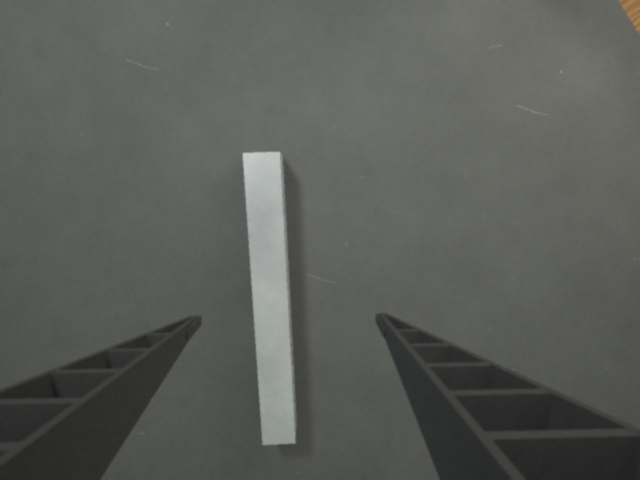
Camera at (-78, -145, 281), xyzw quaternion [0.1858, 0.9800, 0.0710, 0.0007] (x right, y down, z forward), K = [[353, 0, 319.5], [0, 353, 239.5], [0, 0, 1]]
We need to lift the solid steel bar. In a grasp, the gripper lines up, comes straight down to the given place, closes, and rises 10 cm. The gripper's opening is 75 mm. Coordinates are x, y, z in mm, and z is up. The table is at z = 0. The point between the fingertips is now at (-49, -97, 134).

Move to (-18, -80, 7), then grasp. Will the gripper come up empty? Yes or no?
No
